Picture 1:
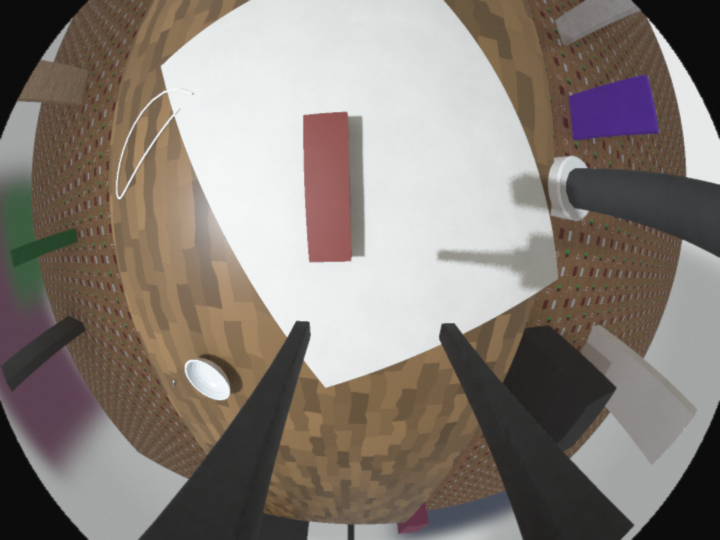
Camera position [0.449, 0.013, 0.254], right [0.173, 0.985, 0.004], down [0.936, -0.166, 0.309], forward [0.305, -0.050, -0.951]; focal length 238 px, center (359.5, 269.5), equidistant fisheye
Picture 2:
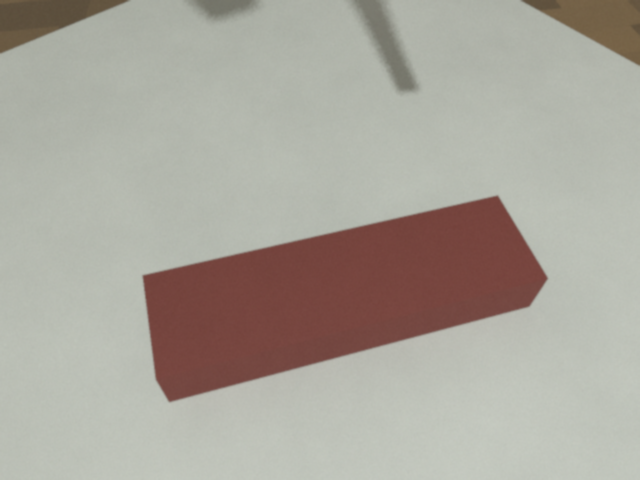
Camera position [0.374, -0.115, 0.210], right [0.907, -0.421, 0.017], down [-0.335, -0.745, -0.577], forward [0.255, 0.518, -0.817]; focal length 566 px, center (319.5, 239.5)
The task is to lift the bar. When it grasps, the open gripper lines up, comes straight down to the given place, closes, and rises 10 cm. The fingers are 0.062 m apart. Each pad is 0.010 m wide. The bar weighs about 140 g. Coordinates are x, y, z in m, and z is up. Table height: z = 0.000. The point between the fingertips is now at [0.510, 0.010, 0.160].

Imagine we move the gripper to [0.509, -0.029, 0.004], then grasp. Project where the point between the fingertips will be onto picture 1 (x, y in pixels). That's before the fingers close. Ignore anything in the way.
[331, 257]

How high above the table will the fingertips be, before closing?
0.004 m

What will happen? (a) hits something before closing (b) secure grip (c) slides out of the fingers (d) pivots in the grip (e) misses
b
